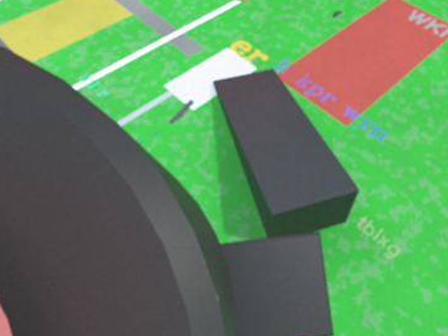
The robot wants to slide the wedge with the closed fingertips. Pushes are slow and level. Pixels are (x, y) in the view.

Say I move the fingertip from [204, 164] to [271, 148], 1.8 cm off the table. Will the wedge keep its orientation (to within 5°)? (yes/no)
yes
